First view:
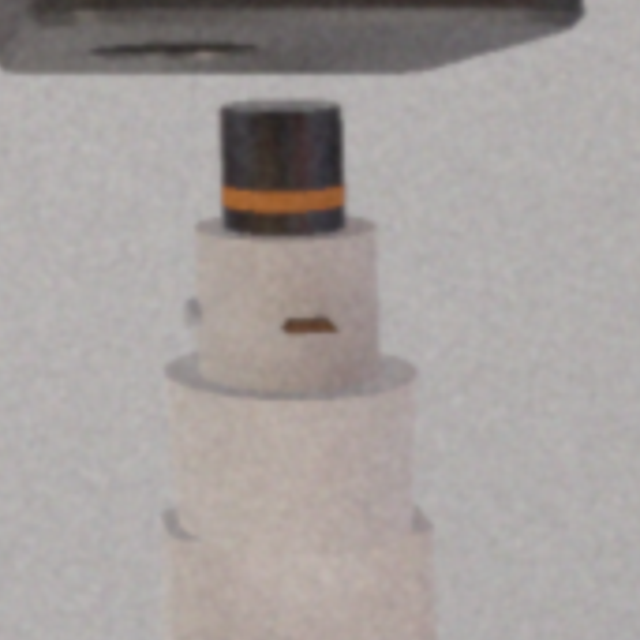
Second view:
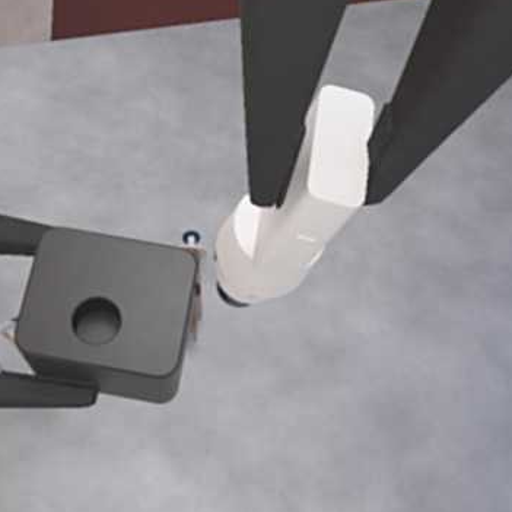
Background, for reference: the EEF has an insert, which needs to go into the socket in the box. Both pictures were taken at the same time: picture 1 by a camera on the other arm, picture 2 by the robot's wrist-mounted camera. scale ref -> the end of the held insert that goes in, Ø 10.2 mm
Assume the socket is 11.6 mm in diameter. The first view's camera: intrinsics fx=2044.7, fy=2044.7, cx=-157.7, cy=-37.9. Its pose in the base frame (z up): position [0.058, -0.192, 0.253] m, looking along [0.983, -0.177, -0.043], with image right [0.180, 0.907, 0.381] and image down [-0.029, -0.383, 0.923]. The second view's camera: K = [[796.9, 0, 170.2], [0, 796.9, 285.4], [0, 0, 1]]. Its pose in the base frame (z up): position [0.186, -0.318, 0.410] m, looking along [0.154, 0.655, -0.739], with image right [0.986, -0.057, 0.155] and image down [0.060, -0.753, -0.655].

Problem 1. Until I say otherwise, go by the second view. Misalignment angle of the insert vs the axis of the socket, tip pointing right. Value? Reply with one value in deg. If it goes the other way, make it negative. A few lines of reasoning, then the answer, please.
Tip at (236, 288)
50 mm back along its center line: (305, 193)
If it were straight, that would be at (259, 194)
The difference has a component of 47.0 px right
At about 5.48 px/mm, that's 47.0 / 5.48 = 8.6 mm
Its back end leans asin(8.6 / 50) = 10° that way, so its tip points left
Answer: -10
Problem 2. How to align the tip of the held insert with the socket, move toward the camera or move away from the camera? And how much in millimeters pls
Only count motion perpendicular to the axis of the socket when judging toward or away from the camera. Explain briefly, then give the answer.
The second view: tip at (236, 288), socket at (96, 320)
The first view: tip at (280, 104), socket at (175, 51)
Let g be the gap along the axis, d the offset away from the second view's camera, and s the offset to the right in the second view
s ≈ 33.6 mm
In the second view it looks -1.3 mm out along the axis: 0.32 g + 0.91 d - 0.26 s = -1.3
In the first view it looks 4.6 mm out along the axis: 1.0 g + 0.09 s = 4.6
Solving: g = 1.6 mm, d = 7.6 mm
Answer: Toward, 7.6 mm
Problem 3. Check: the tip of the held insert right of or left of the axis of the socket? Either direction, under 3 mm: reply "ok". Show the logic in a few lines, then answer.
Tip at (236, 288), socket at (96, 320)
Gap along the axis ≈ 1.6 mm
Pushed straight in, it lands at (236, 290)
Its miss has a component of 139.6 px right
Scale that way ≈ 4.15 px/mm
Offset = 139.6 / 4.15 = 33.6 mm
Answer: Right
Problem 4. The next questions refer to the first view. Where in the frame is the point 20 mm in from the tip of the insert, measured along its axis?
(288, 342)
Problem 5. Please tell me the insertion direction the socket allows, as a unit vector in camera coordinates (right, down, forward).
[0.00, -0.99, 0.13]
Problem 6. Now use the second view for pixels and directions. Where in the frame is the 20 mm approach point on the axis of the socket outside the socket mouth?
(88, 292)
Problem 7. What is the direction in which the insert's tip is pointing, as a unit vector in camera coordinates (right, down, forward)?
[-0.18, 0.35, 0.92]
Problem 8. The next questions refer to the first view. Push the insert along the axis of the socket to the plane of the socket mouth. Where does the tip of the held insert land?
(279, 85)
